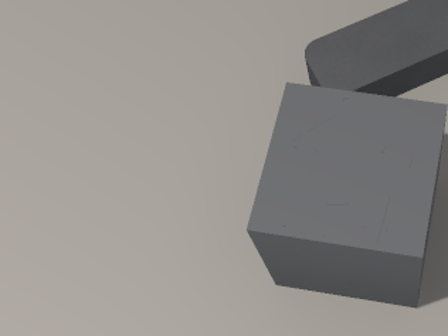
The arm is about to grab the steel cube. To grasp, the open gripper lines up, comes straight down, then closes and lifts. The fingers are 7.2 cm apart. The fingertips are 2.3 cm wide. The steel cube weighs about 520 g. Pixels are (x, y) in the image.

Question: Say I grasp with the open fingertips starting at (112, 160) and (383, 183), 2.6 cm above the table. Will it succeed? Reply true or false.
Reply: false
